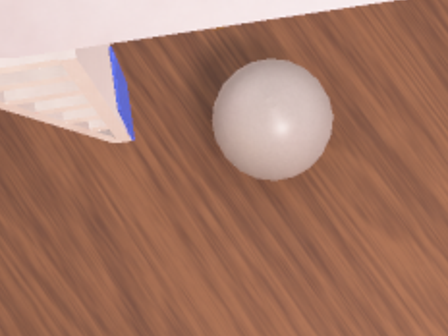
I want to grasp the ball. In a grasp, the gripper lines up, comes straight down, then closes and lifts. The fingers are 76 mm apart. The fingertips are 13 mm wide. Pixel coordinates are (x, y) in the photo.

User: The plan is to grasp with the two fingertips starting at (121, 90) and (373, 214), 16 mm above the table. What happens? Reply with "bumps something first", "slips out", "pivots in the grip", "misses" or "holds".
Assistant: holds
